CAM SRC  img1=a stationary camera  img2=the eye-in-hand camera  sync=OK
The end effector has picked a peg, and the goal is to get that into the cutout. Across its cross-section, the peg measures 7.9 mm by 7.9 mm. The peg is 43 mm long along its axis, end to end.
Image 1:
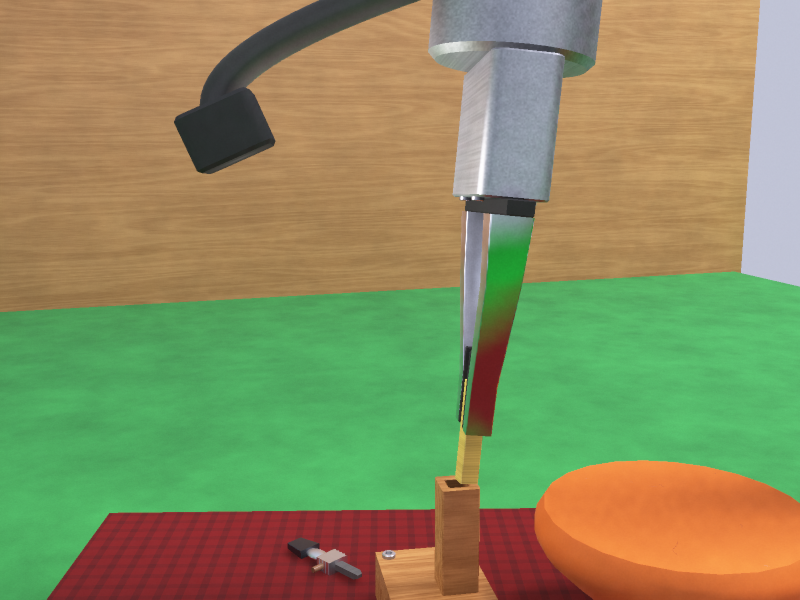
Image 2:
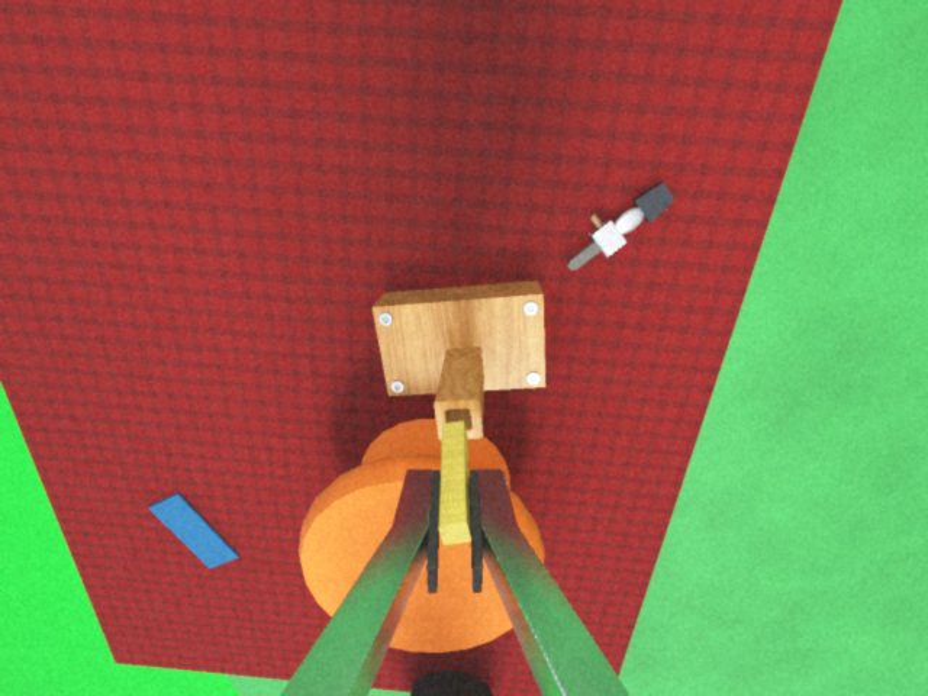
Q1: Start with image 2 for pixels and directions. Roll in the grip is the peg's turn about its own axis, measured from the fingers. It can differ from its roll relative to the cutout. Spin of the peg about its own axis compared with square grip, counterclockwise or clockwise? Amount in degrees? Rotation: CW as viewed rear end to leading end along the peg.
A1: Counterclockwise, 11°
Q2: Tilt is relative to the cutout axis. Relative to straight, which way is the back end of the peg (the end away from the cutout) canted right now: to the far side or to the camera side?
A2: Far side
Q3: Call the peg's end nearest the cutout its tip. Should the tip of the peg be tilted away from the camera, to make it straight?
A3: Yes
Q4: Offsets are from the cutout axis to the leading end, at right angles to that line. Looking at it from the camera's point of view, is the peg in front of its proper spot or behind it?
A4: behind
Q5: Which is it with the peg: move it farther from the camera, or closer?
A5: Move it closer to the camera, 4 mm.
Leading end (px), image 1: (466, 480)
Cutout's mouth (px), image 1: (457, 482)
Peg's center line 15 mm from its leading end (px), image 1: (469, 446)
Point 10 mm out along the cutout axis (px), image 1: (457, 460)
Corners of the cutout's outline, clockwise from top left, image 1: (444, 479), (464, 477), (470, 486), (449, 487)
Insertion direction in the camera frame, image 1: [0.00, 0.98, 0.19]
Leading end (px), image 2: (455, 430)
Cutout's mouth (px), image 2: (458, 420)
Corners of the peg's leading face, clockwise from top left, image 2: (442, 424), (463, 420), (467, 437), (446, 440)
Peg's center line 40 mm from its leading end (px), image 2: (455, 524)
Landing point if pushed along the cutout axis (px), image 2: (455, 429)
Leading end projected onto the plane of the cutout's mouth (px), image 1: (466, 483)
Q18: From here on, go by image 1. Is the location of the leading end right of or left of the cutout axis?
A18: Right
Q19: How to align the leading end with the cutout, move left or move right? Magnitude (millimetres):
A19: Left, 4 mm
